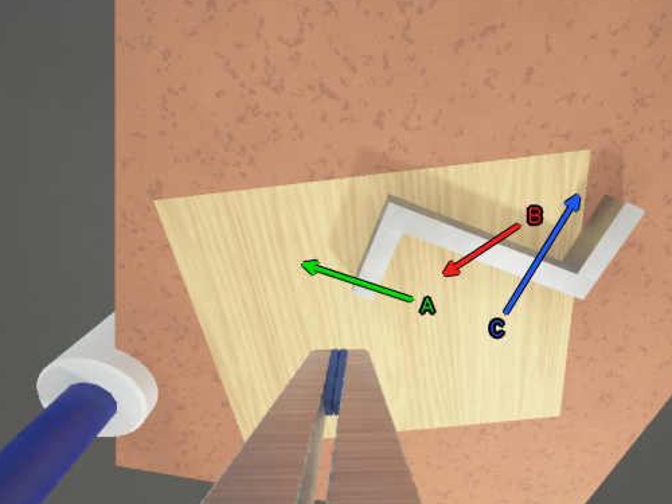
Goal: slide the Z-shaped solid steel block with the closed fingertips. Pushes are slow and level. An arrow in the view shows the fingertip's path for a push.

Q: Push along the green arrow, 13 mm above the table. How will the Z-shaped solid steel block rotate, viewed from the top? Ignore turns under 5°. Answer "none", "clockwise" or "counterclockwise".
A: clockwise
